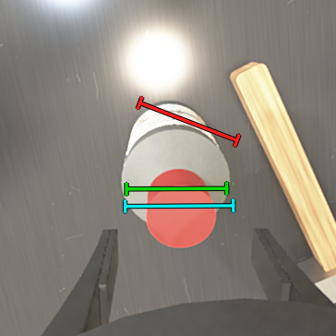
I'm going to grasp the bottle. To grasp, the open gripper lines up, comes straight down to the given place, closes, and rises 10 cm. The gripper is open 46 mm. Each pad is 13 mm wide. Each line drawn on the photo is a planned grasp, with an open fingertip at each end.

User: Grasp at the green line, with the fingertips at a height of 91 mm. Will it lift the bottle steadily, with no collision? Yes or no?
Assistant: Yes
